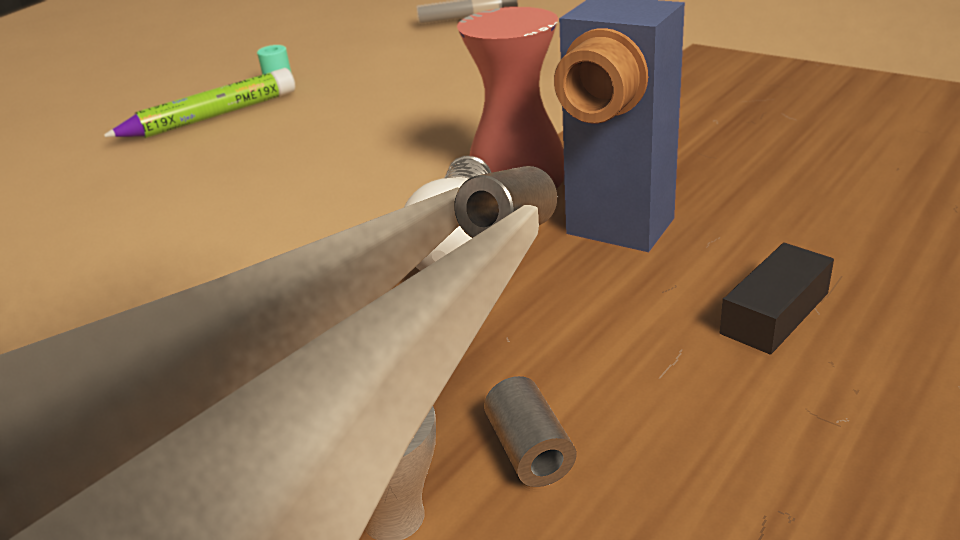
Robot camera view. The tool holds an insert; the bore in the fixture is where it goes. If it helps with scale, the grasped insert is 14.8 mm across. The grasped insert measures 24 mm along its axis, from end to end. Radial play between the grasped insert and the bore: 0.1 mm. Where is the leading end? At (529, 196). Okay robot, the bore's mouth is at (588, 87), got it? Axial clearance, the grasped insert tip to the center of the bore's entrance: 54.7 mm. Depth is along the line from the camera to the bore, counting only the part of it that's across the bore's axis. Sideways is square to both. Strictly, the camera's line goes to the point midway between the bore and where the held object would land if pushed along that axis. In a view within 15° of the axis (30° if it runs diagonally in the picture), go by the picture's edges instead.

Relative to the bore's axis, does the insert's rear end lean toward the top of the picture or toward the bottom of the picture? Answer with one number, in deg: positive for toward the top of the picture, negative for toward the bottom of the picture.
13
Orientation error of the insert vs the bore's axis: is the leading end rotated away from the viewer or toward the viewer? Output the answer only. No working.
away
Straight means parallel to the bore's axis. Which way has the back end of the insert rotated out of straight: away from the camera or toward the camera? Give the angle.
Toward the camera, 16°
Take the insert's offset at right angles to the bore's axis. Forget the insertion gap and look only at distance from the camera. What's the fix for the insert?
Move it away from the camera.
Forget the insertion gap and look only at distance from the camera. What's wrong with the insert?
Too close to the camera.
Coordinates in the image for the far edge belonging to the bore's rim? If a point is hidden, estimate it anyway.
(572, 102)
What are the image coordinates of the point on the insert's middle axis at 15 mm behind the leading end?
(501, 204)
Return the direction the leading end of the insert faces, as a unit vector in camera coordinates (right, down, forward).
[0.49, -0.18, 0.85]
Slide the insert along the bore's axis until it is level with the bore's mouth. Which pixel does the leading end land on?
(618, 111)
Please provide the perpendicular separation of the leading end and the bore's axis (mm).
11.4
